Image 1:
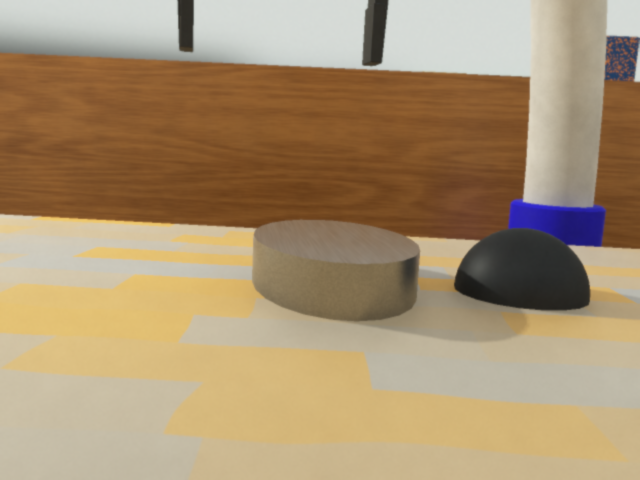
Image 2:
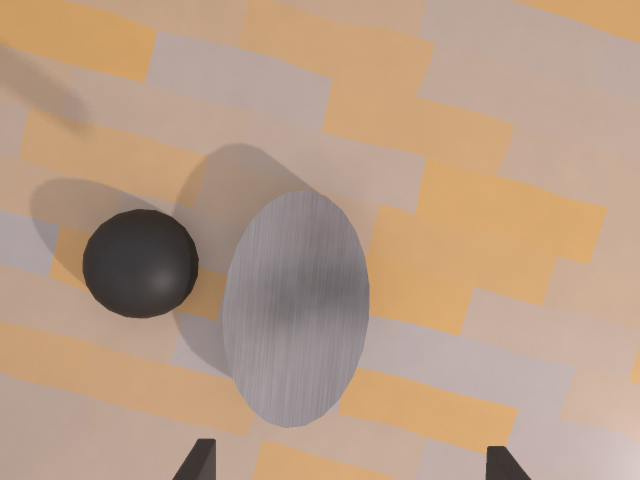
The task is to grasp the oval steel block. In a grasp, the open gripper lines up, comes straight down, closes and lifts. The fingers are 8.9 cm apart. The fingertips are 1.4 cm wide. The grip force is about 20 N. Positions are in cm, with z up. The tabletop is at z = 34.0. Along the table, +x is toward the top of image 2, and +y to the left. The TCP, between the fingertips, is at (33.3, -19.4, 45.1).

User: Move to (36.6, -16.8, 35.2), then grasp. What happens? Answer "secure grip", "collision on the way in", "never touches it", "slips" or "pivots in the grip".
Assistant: secure grip

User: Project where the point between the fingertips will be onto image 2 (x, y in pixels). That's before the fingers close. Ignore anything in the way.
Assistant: (295, 302)

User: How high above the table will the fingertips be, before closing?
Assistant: 1.2 cm

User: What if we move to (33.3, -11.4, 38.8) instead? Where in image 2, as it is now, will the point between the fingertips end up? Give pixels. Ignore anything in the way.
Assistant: (178, 385)
